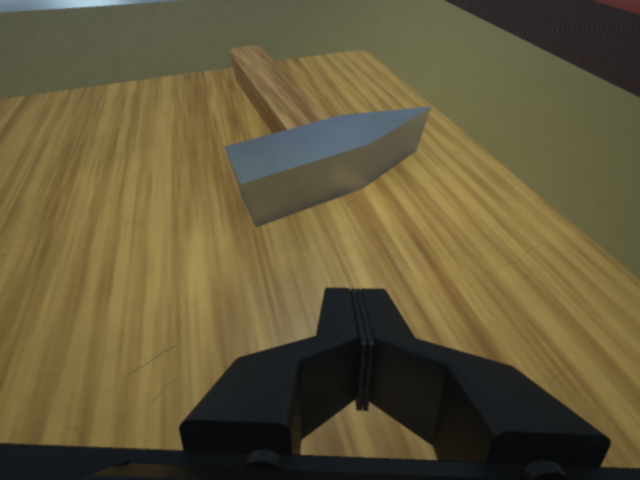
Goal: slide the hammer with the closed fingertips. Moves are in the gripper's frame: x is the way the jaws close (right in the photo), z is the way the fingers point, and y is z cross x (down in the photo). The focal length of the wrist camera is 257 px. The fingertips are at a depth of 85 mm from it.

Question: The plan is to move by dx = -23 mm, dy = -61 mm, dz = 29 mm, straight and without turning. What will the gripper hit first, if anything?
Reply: Nothing

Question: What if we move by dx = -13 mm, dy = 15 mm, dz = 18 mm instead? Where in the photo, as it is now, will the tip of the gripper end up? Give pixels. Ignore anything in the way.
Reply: (315, 321)

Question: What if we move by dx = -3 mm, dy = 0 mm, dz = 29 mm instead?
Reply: (340, 277)

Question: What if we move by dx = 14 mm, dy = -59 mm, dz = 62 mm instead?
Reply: (375, 139)
